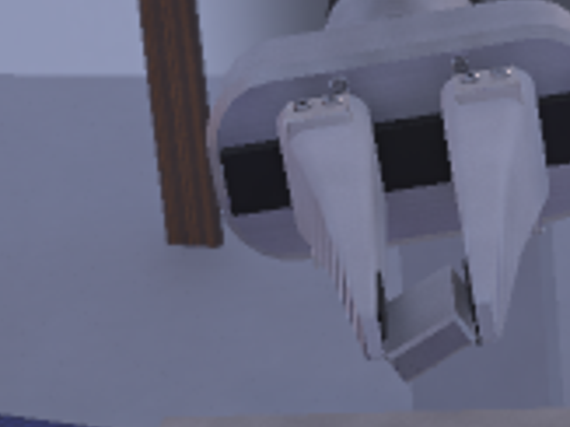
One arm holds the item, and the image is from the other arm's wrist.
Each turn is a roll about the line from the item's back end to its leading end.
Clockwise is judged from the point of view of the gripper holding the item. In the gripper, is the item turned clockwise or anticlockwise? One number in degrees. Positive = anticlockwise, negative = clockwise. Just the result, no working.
-25
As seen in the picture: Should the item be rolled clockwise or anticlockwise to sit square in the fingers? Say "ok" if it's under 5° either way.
clockwise
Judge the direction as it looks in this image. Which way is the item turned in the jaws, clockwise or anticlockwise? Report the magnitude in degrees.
25° anticlockwise
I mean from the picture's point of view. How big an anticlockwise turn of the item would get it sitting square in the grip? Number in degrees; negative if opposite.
-25
